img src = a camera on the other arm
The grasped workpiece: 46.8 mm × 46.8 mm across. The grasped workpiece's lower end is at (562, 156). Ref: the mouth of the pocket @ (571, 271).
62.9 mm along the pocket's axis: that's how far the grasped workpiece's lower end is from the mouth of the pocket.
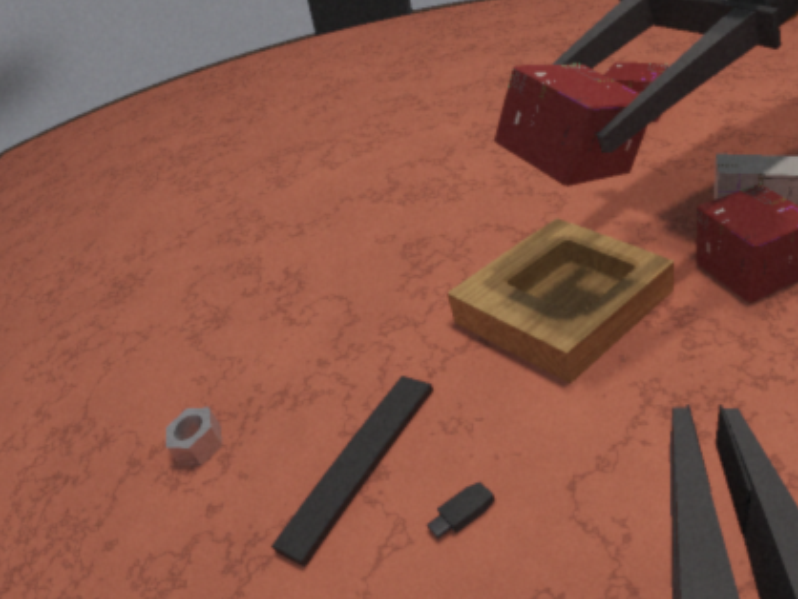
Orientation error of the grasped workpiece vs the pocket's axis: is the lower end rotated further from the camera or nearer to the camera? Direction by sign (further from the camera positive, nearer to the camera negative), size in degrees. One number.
-2

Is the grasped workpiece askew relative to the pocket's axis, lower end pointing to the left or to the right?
Left

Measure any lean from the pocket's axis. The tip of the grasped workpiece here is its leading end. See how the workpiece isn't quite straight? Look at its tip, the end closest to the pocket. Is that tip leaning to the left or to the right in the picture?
Left

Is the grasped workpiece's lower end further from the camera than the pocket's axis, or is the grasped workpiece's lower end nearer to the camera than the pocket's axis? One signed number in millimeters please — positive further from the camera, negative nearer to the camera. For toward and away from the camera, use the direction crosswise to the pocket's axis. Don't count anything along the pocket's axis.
+1.0

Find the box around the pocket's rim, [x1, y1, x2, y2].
[504, 235, 637, 312]

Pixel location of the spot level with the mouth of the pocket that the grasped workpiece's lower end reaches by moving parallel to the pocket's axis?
(574, 269)
